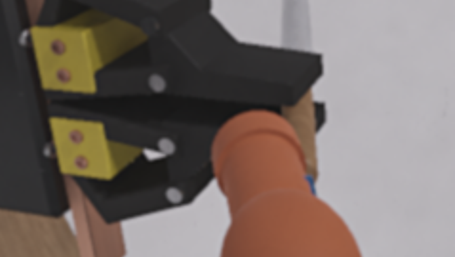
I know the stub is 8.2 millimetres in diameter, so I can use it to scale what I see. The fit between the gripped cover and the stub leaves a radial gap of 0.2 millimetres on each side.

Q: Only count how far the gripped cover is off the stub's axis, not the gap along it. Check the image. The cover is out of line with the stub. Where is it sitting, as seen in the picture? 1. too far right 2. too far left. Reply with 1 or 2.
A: 2
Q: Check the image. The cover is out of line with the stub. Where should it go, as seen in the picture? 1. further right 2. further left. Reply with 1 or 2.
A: 1
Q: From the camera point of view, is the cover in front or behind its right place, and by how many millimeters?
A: In front, 8.7 mm
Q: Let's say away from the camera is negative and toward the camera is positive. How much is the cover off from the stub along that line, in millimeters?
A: +8.7 mm
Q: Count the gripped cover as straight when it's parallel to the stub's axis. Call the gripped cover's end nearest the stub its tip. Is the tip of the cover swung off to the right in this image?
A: No.
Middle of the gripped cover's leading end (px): [255, 150]
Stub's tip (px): [299, 176]
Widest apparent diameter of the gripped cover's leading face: 87 px
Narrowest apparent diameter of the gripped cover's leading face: 76 px
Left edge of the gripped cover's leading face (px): [211, 152]
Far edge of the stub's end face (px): [299, 190]
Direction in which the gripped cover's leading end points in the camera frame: [-0.24, -0.35, 0.91]
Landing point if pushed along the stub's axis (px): [256, 138]
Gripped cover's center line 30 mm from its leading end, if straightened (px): [247, 234]
